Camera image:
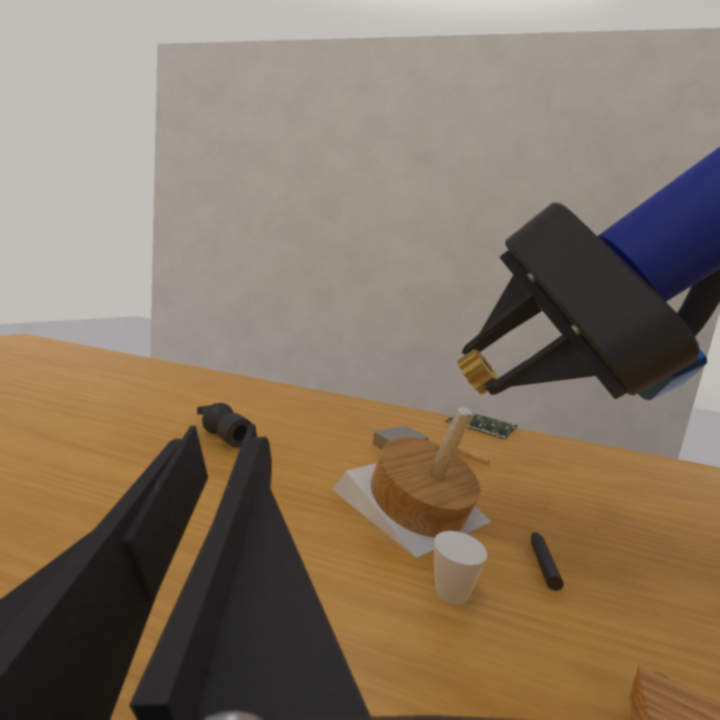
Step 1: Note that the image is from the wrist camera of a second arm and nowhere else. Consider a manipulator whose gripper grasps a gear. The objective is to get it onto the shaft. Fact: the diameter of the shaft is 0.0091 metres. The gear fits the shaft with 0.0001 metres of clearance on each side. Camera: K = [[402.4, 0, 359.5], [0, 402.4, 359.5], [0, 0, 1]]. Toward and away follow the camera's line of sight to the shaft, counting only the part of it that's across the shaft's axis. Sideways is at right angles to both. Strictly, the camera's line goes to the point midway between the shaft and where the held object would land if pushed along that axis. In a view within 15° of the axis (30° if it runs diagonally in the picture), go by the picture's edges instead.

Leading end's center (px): (470,377)
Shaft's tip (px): (466,410)
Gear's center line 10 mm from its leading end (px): (485,366)
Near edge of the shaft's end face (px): (465,413)
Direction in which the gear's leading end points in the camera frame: [-0.72, 0.58, 0.38]
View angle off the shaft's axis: 66°
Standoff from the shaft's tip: 18.5 mm
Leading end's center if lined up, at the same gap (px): (479,382)
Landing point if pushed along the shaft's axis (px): (457,404)
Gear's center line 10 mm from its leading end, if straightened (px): (477,361)
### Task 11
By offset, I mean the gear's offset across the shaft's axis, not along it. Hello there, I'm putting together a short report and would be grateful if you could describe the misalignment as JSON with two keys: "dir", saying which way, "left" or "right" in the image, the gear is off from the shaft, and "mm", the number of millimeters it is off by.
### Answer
{"dir": "left", "mm": 5.7}
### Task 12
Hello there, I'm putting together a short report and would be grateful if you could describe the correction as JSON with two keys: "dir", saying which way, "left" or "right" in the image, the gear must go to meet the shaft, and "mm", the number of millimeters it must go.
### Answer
{"dir": "right", "mm": 5.7}
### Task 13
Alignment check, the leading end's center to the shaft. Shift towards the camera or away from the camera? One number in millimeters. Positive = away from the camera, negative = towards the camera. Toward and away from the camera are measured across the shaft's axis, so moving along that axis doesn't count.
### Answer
-2.2
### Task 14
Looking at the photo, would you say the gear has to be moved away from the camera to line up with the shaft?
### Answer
No
